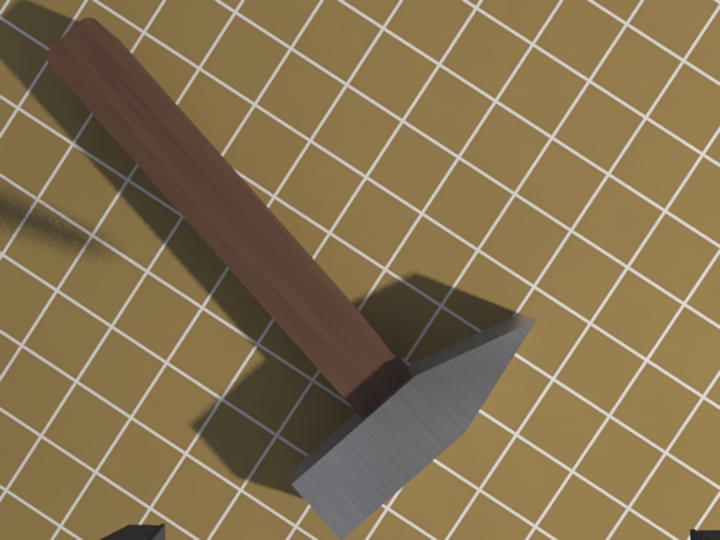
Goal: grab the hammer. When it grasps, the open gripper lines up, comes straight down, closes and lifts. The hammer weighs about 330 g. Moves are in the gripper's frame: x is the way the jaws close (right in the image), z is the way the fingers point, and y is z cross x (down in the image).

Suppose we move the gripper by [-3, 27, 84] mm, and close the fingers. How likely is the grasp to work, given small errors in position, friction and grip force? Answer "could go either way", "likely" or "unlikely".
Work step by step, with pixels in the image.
Open fingertips: [238, 509] and [556, 512]
Their height above the table: 11 mm
Way in: clear.
The fingers overlap it by 13 mm from their tips.
They only catch its edge, so the first finger pushes it aside.
Answer: unlikely

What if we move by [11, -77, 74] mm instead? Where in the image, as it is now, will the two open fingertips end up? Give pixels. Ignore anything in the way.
[275, 190] and [612, 189]
